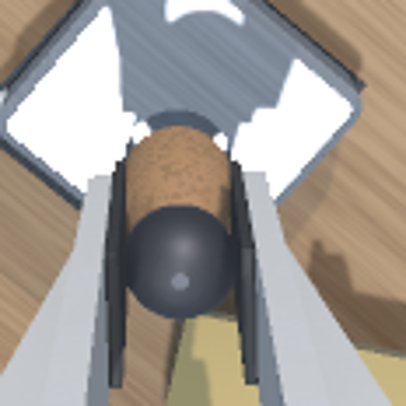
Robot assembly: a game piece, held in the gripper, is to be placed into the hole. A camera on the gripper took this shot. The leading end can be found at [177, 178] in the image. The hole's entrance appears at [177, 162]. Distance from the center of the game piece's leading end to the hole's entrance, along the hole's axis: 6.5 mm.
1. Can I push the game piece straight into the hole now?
Yes. It's lined up and straight, so push it straight in.
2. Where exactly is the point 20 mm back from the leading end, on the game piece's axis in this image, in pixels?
[178, 233]
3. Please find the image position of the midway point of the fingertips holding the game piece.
[178, 217]
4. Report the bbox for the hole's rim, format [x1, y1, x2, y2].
[123, 109, 231, 214]
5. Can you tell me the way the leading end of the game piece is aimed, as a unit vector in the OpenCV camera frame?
[0.02, -0.22, 0.98]
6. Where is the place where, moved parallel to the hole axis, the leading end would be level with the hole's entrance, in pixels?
[176, 162]
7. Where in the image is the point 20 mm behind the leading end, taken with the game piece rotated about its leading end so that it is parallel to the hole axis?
[178, 232]
